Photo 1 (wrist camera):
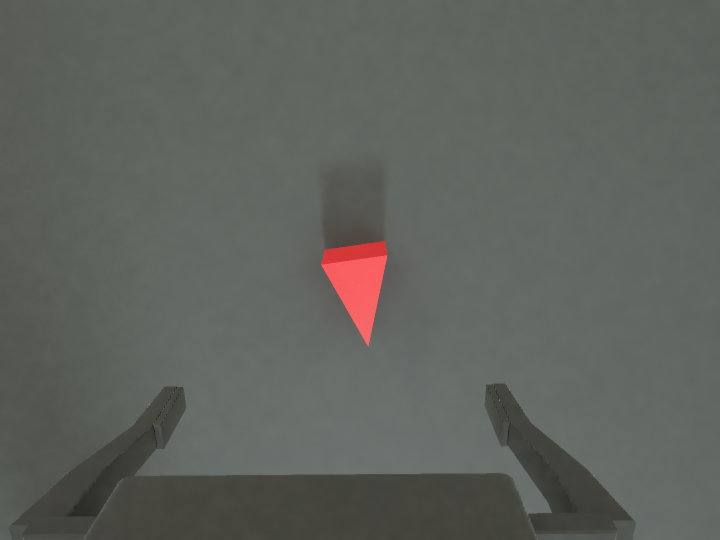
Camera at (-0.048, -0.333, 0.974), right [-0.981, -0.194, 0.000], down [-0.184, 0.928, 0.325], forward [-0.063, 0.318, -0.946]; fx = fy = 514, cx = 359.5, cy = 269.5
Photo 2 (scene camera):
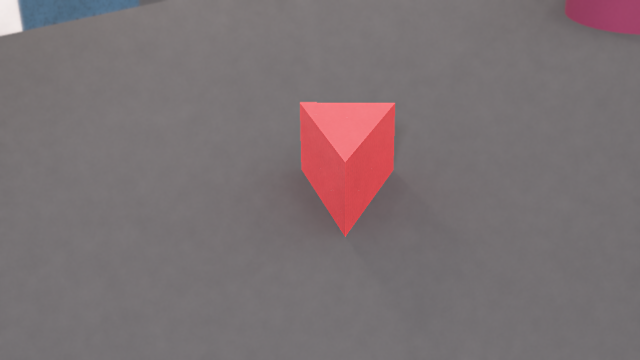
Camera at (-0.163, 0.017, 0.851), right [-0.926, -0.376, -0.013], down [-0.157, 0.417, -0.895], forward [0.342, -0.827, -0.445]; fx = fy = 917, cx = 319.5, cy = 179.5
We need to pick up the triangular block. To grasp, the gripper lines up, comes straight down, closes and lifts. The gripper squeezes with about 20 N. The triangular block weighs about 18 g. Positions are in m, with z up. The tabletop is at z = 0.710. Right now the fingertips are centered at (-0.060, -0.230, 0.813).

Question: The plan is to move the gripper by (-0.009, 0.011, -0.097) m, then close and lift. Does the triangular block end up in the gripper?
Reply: Yes

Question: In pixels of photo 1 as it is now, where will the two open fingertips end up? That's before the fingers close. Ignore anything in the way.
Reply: (256, 318) and (453, 316)

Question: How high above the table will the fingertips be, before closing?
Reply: 0.007 m

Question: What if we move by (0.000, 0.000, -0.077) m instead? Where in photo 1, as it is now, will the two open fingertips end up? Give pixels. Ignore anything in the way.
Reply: (234, 311) and (449, 309)

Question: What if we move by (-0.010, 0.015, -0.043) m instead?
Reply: (235, 376) and (475, 374)

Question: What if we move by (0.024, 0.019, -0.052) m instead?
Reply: (166, 359) and (398, 357)

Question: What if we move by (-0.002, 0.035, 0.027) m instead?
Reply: (156, 534) and (481, 532)

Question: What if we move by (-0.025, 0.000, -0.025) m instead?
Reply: (266, 373) and (530, 370)

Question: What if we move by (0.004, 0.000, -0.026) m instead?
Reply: (195, 361) and (460, 359)

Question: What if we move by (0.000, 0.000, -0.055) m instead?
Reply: (223, 330) and (457, 328)

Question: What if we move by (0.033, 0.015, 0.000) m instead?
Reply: (90, 417) and (385, 415)
